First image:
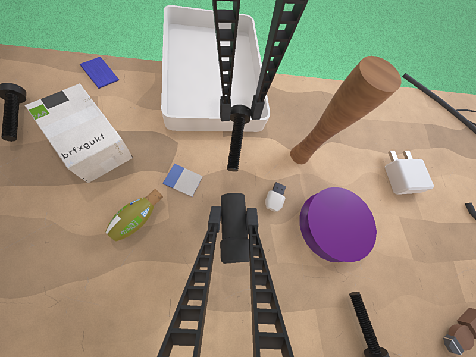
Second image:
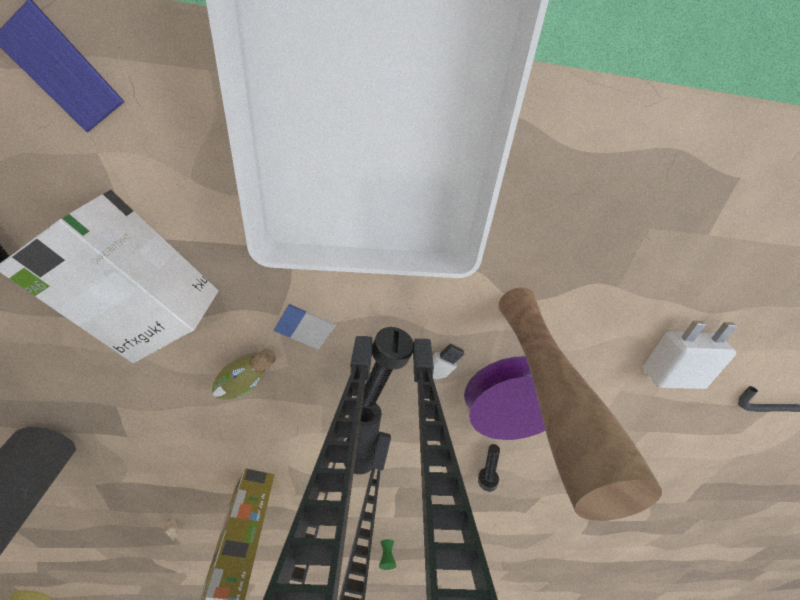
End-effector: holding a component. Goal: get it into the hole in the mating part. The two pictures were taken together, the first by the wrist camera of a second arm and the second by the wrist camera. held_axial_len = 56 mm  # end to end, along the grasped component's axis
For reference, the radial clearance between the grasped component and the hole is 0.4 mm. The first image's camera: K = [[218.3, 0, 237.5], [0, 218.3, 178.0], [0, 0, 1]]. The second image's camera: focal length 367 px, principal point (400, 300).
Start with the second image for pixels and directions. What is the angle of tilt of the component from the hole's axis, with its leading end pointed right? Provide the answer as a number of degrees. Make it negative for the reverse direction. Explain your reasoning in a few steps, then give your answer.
Leading end at (367, 400)
50 mm back along its center line: (392, 348)
If it were straight, that would be at (375, 332)
The difference has a component of 17.9 px right
At about 2.08 px/mm, that's 17.9 / 2.08 = 8.6 mm
Its rear end leans asin(8.6 / 50) = 10° that way, so its leading end points left
=> -10
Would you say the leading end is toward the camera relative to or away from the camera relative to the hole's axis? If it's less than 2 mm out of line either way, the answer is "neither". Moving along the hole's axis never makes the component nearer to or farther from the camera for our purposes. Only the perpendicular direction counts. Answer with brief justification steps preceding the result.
The second image: leading end at (367, 400), hole at (365, 412)
The first image: leading end at (232, 170), hole at (232, 196)
Let g be the gap along the axis, d the offset away from the second image's camera, and s the offset to the right in the second image
s ≈ 0.2 mm
In the second image it looks 6.5 mm out along the axis: 0.62 g + 0.79 d = 6.5
In the first image it looks 21.7 mm out along the axis: 0.96 g - 0.29 d - 0.03 s = 21.7
Solving: g = 20.3 mm, d = -7.7 mm
=> Toward
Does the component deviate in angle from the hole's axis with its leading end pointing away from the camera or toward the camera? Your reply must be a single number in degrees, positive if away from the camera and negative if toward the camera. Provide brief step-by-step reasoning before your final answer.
Leading end at (367, 400)
50 mm back along its center line: (392, 348)
If it were straight, that would be at (375, 332)
The difference has a component of 11.6 px toward the camera
At about 1.38 px/mm, that's 11.6 / 1.38 = 8.4 mm
Its rear end leans asin(8.4 / 50) = 10° that way, so its leading end points away from the camera
=> 10
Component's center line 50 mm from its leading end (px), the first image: (240, 115)
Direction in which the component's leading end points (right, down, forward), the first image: [-0.13, 0.97, -0.22]
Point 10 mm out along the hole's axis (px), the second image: (366, 401)
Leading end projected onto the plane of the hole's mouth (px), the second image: (364, 423)
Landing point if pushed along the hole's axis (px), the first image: (233, 193)
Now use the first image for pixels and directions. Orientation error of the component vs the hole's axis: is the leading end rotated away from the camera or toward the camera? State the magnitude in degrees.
Away, 9°
